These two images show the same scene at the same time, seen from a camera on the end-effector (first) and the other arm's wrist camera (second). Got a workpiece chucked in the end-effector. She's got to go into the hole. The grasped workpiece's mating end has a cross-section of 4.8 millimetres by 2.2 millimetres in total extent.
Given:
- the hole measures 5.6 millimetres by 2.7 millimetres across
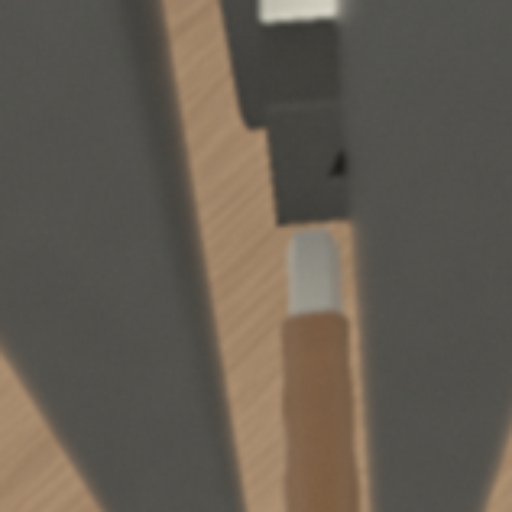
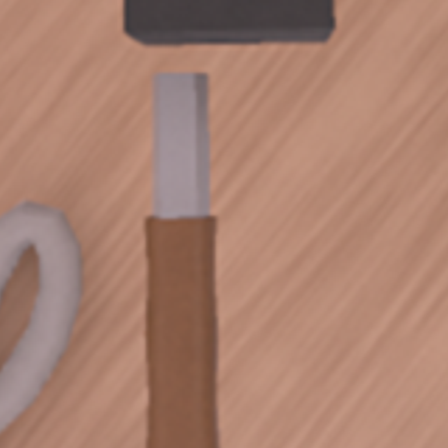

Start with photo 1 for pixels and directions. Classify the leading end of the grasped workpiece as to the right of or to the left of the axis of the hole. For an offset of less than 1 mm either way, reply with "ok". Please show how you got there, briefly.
Leading end at (312, 238), hole at (361, 164)
Gap along the axis ≈ 2.3 mm
Pushed straight in, it lands at (311, 222)
Its miss has a component of 52.7 px to the left
Scale that way ≈ 11.23 px/mm
Offset = 52.7 / 11.23 = 4.7 mm
Final answer: Left

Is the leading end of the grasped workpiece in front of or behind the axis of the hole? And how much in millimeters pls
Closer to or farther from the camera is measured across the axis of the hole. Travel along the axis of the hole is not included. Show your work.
Photo 1: leading end at (312, 238), hole at (361, 164)
Photo 2: leading end at (178, 73), hole at (232, 40)
Let g be the gap along the axis, d the offset away from photo 1's camera, and s the offset to the right in photo 1
s ≈ -4.7 mm
In photo 1 it looks 6.1 mm out along the axis: 0.61 g + 0.79 d + 0.02 s = 6.1
In photo 2 it looks 2.7 mm out along the axis: 1.0 g + 0.06 d = 2.7
Solving: g = 2.3 mm, d = 6.0 mm
Final answer: 6.0 mm behind

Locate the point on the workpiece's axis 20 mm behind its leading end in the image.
(318, 398)

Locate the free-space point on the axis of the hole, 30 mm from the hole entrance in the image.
(377, 411)

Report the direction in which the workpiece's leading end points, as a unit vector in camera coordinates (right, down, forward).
[-0.02, -0.81, 0.59]

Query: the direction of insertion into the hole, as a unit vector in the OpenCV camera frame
[-0.02, -0.81, 0.59]

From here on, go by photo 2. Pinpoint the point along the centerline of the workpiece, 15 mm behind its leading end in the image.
(180, 258)

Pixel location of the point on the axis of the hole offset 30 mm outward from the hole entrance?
(240, 439)

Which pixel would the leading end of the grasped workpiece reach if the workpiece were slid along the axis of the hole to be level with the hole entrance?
(178, 45)
